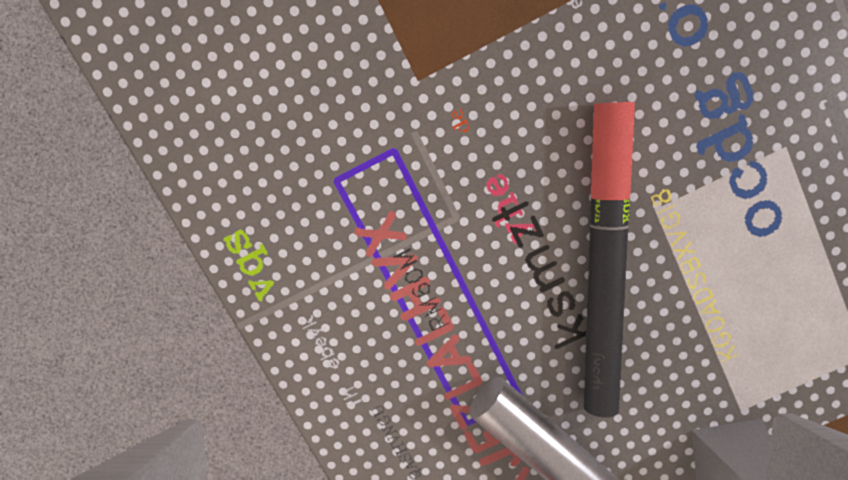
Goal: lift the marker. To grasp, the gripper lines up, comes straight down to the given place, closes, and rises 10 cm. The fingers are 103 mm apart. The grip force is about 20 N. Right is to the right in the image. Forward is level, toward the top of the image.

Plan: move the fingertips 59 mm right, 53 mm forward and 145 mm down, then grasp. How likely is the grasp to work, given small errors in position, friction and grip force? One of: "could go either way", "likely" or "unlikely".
could go either way

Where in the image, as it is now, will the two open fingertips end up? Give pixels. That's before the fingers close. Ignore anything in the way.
(471, 145) and (716, 141)
